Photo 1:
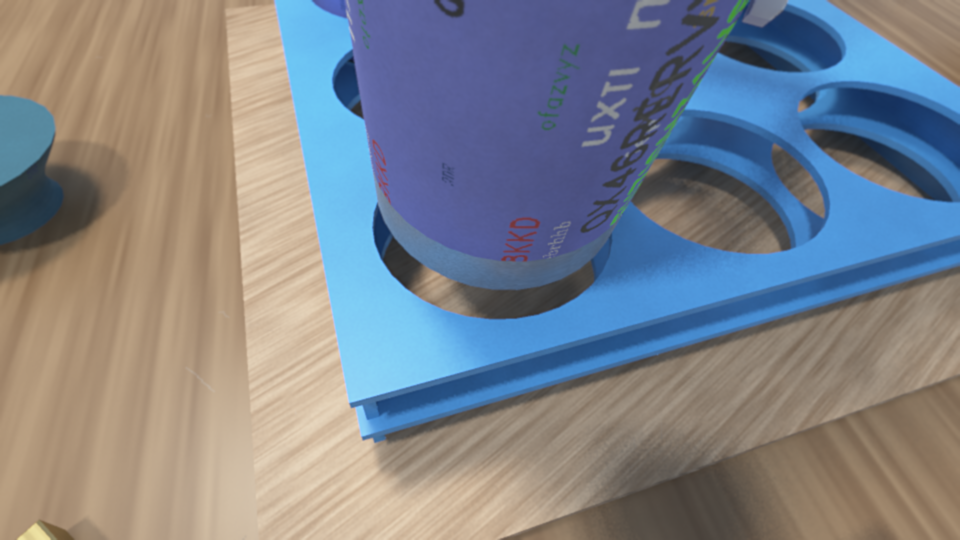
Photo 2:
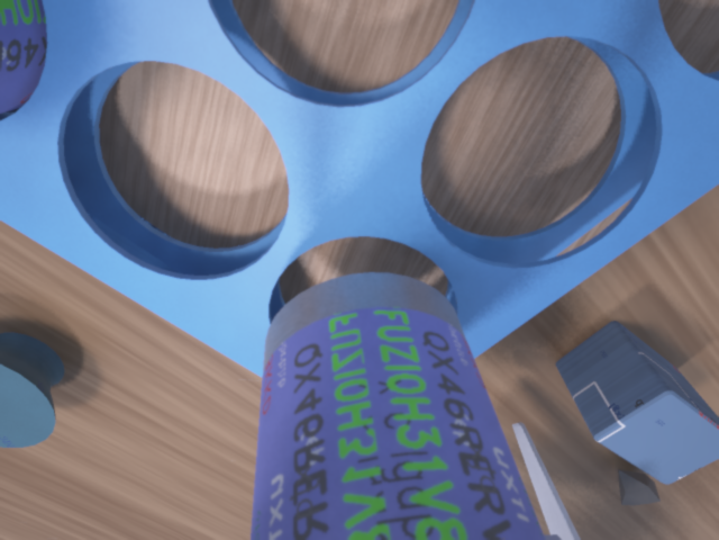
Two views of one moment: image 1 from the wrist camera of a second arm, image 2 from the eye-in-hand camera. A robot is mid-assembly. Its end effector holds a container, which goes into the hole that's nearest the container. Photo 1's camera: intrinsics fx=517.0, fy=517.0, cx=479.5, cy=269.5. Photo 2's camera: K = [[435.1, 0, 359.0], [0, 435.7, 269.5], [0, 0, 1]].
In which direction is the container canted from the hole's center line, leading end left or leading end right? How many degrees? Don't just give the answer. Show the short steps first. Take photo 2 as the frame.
Leading end at (363, 342)
50 mm back along its center line: (388, 509)
If it were straight, that would be at (361, 494)
The difference has a component of 28.2 px right
At about 4.5 px/mm, that's 28.2 / 4.5 = 6.3 mm
Its back end leans asin(6.3 / 50) = 7° that way, so its leading end points left
Answer: left, 7°

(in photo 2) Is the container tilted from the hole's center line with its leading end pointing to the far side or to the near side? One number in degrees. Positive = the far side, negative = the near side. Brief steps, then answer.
Leading end at (363, 342)
50 mm back along its center line: (388, 509)
If it were straight, that would be at (361, 494)
The difference has a component of 18.7 px to the far side
At about 2.61 px/mm, that's 18.7 / 2.61 = 7.2 mm
Its back end leans asin(7.2 / 50) = 8° that way, so its leading end points to the near side
Answer: -8
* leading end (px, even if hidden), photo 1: (498, 184)
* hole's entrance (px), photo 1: (493, 219)
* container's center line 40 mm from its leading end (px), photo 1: (522, 52)
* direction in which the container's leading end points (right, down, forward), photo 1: [-0.08, 0.46, 0.88]
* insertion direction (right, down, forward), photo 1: [-0.05, 0.62, 0.78]
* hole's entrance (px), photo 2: (362, 320)
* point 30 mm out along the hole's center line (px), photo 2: (362, 386)
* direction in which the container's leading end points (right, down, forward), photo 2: [-0.11, -0.63, 0.77]
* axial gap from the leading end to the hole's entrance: 11.9 mm
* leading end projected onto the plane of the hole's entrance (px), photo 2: (363, 318)
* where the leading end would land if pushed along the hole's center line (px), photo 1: (494, 217)

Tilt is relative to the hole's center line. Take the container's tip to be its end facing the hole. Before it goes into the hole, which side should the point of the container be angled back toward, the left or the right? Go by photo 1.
It should be angled back toward the right.

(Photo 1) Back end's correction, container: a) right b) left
b
